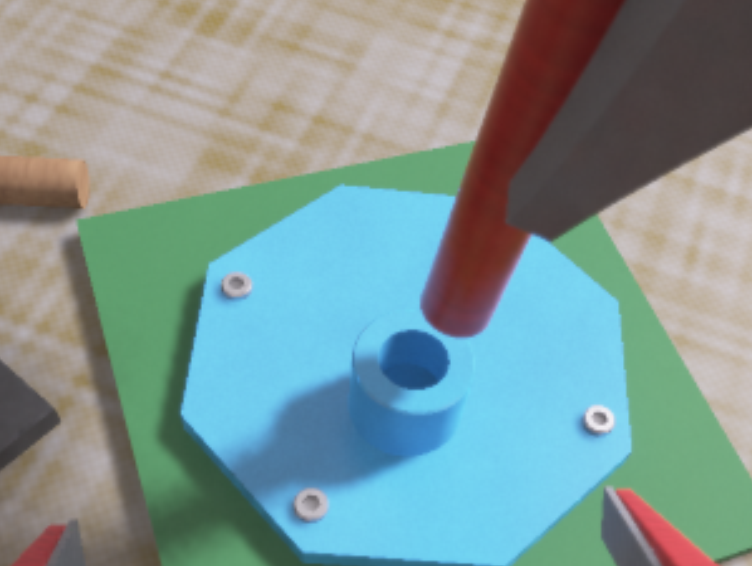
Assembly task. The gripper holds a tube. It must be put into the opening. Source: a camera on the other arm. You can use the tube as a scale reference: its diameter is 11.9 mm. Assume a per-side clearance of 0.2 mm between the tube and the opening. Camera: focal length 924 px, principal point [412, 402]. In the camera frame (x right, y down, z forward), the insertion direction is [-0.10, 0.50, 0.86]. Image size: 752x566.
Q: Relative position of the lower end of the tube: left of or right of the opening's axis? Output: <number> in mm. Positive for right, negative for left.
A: 5.0
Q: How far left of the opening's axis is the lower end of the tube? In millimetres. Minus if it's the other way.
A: -5.0
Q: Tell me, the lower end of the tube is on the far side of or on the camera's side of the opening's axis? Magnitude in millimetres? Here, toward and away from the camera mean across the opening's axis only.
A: 2.6 mm to the far side
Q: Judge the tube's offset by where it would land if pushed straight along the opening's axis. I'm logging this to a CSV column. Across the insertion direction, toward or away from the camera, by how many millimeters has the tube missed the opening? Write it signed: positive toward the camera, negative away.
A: -2.6
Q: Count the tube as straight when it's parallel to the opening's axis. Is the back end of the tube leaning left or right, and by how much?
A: Right, 6°
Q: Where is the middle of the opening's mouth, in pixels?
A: [414, 359]
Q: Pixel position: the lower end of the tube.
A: [455, 307]
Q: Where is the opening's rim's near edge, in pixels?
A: [407, 389]
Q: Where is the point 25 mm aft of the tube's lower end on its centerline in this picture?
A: [498, 204]
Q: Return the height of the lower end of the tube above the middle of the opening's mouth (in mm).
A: 13.7
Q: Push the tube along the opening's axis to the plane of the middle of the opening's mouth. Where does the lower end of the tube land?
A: [444, 353]
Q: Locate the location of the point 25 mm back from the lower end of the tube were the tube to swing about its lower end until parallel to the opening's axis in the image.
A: [481, 200]
